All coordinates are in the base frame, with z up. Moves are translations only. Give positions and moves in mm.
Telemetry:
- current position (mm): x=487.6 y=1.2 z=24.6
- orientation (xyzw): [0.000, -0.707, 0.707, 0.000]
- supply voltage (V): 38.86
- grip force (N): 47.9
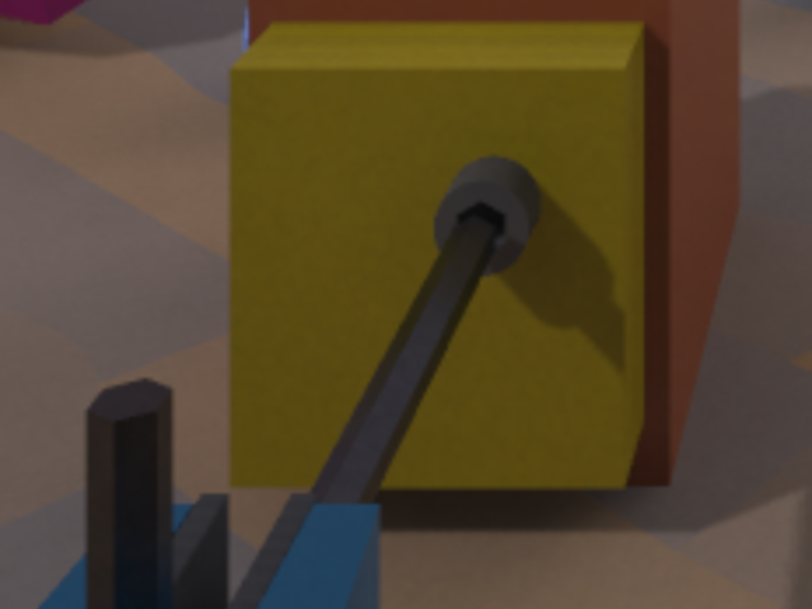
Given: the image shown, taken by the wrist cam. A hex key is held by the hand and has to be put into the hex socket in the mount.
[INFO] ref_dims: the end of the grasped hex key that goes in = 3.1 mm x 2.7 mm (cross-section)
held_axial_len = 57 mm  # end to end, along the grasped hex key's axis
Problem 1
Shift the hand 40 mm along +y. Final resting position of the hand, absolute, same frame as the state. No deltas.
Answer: x=487.6 y=41.2 z=24.6
